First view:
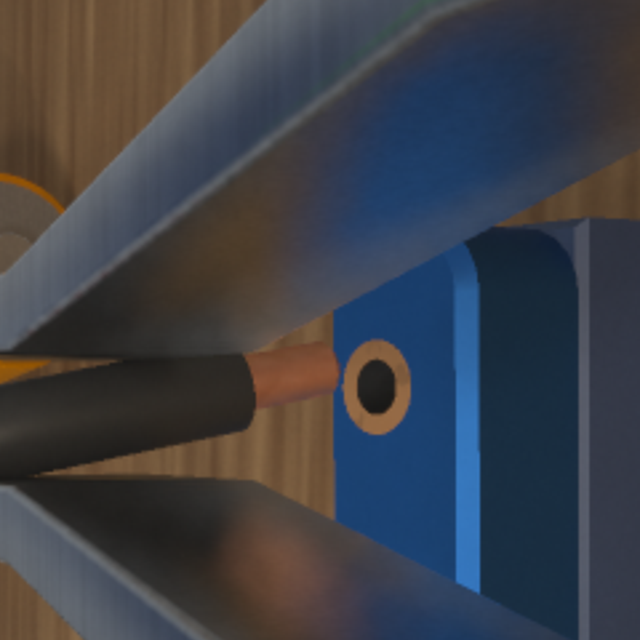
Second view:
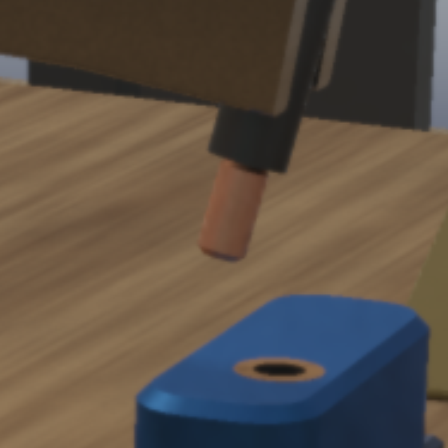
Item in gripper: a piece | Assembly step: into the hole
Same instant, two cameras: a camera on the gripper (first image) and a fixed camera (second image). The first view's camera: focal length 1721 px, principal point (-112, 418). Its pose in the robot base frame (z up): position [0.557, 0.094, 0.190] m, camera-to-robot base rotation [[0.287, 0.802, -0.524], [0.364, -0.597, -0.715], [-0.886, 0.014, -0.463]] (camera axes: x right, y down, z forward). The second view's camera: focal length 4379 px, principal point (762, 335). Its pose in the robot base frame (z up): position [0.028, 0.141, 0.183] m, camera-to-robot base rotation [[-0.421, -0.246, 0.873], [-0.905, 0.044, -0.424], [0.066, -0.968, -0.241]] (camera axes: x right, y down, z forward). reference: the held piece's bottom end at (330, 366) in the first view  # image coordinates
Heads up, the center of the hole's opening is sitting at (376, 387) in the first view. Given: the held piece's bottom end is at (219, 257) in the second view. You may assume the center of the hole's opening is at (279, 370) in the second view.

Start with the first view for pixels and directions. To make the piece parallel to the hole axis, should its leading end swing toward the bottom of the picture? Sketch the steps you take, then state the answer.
Leading end at (330, 366)
30 mm back along its center line: (54, 422)
If it were straight, that would be at (79, 366)
The difference has a component of 56.1 px toward the bottom of the picture
At about 10.71 px/mm, that's 56.1 / 10.71 = 5.2 mm
Its back end leans asin(5.2 / 30) = 10° that way, so its leading end points toward the top of the picture
Answer: yes
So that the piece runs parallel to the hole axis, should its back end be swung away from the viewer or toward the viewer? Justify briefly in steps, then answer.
If it were straight, the piece would be seen about 48° from end-on
It's seen about 60° from end-on
Its back end leans 60 - 48 = 12° away from the viewer, so its leading end points toward the viewer
Answer: toward
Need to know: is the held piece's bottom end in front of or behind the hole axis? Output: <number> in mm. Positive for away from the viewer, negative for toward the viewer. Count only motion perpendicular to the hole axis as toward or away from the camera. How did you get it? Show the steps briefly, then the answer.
The first view: leading end at (330, 366), hole at (376, 387)
The second view: leading end at (219, 257), hole at (279, 370)
Let g be the gap along the axis, d the offset away from the first view's camera, and s the offset downward in the first view
s ≈ -2.1 mm
In the first view it looks 4.5 mm out along the axis: 0.73 g + 0.69 d + 0.01 s = 4.5
In the second view it looks 12.1 mm out along the axis: 0.97 g - 0.08 d + 0.24 s = 12.1
Solving: g = 12.4 mm, d = -6.6 mm
Answer: -6.6
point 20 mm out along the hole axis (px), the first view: (227, 388)
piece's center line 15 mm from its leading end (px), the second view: (256, 126)
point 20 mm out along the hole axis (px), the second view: (286, 193)
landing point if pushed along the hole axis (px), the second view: (215, 367)
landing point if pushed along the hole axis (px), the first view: (423, 366)
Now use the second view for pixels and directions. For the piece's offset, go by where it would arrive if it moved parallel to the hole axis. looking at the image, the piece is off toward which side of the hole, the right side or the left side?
the left side
